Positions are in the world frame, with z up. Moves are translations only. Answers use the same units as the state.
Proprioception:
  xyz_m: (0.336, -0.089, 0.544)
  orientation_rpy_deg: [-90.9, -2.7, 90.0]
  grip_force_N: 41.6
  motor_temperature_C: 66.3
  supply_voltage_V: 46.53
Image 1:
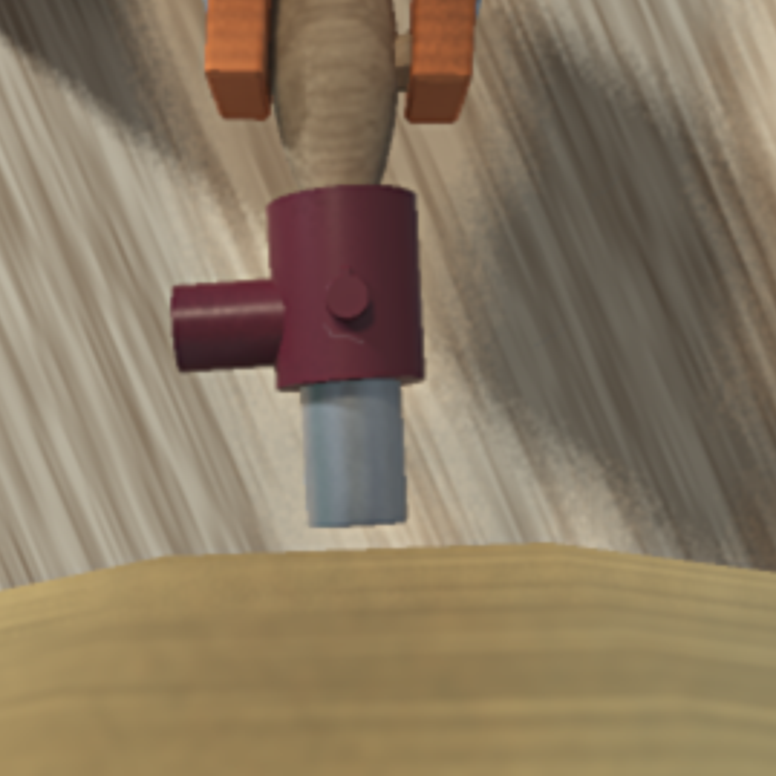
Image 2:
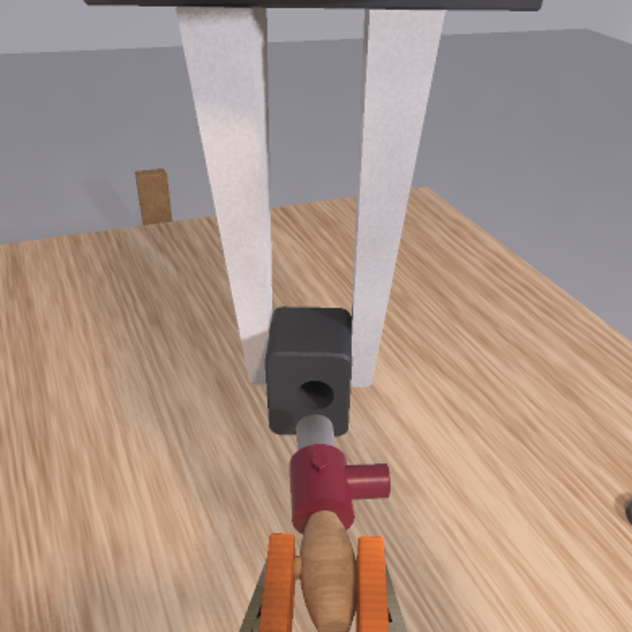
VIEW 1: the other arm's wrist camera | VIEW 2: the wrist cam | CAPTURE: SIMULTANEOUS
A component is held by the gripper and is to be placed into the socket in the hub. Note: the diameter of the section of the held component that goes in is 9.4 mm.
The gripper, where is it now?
(0.336, -0.089, 0.544)
